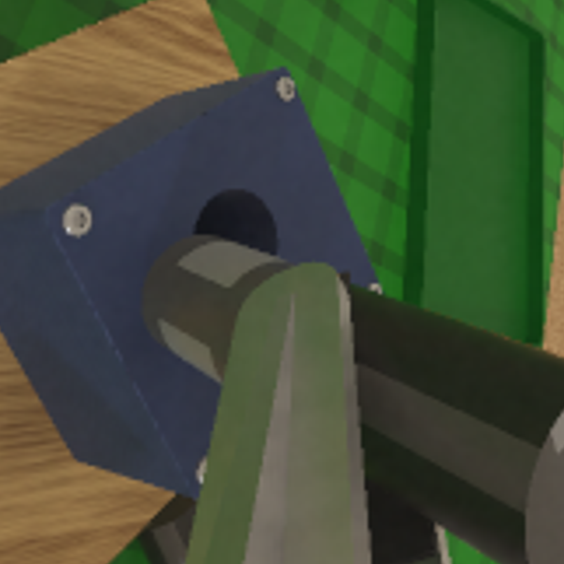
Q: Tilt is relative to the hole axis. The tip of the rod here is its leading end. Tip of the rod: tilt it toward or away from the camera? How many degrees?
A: Toward, 9°
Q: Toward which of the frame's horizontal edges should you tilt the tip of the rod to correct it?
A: Toward the bottom edge
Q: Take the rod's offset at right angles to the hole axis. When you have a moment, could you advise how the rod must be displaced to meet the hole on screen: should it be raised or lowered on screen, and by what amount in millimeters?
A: Raised, 12 mm
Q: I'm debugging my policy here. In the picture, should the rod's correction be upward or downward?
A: Upward
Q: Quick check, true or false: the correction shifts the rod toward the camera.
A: False
